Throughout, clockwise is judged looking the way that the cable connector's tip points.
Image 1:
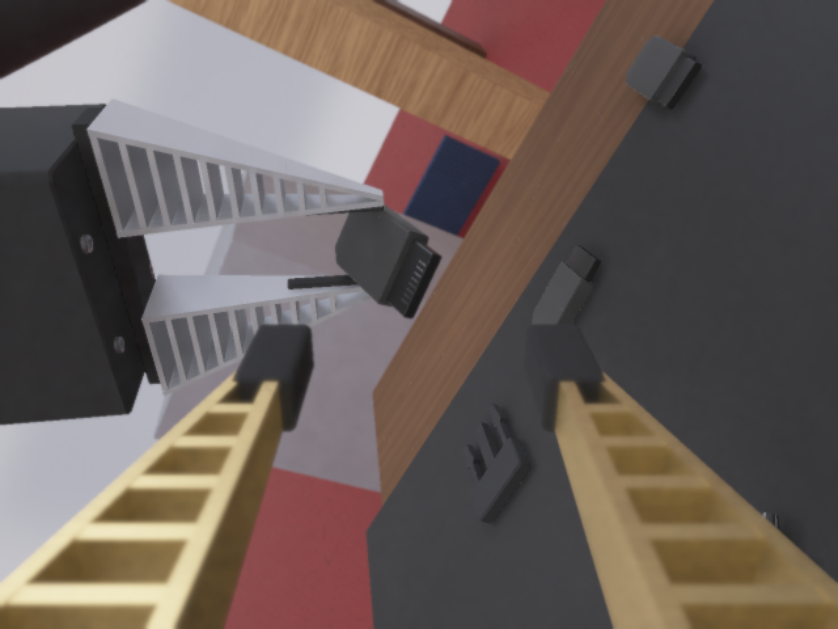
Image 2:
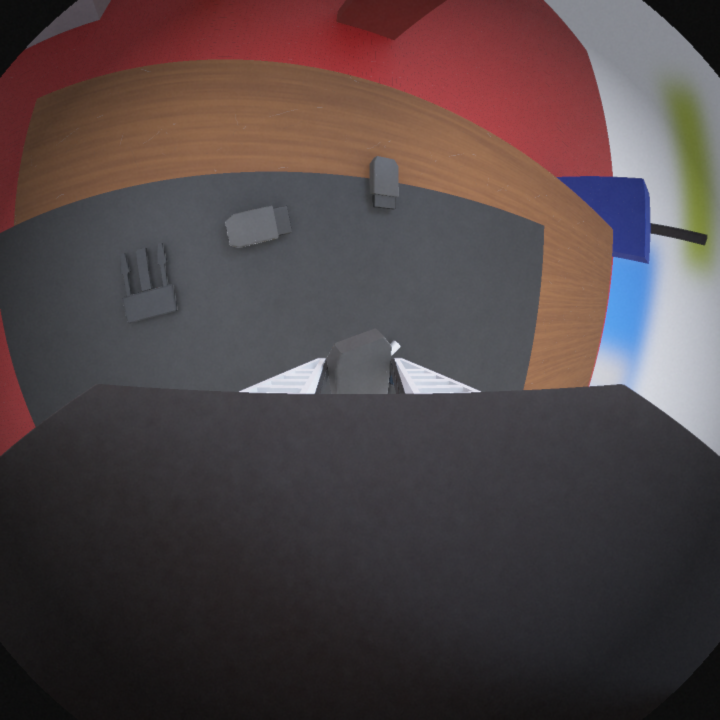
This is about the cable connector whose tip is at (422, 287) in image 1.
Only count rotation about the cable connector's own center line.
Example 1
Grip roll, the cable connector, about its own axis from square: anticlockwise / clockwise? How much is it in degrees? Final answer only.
anticlockwise, 29°
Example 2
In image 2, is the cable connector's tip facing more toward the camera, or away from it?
away
